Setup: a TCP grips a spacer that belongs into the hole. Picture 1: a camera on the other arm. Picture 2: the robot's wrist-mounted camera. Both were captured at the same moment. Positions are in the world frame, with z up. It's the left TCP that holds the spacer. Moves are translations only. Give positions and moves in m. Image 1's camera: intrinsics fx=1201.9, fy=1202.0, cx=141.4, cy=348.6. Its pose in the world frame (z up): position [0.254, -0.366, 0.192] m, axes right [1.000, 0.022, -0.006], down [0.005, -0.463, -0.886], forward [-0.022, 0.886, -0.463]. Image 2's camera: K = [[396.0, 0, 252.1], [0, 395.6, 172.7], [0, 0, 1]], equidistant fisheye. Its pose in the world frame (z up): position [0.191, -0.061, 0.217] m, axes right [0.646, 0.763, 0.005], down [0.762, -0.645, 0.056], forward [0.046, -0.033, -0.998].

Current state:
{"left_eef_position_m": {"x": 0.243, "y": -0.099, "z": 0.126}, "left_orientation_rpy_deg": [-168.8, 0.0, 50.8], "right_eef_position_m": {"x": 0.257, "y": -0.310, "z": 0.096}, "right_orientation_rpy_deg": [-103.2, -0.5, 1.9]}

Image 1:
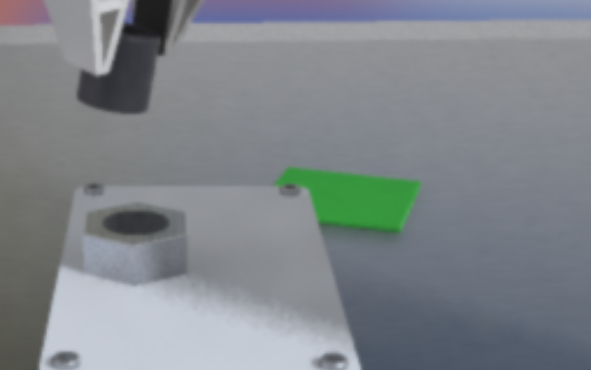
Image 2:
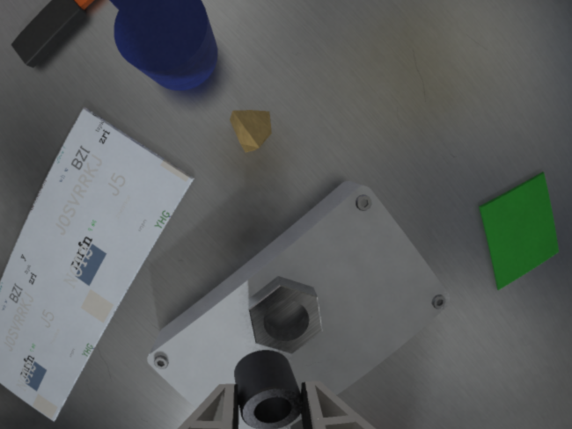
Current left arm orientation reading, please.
[-168.8, 0.0, 50.8]

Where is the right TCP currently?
{"x": 0.257, "y": -0.310, "z": 0.096}
